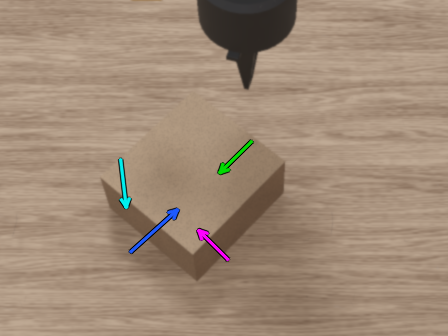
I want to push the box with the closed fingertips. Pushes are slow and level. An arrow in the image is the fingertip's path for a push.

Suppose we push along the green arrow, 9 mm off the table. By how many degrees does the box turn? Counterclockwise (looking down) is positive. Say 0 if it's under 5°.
0
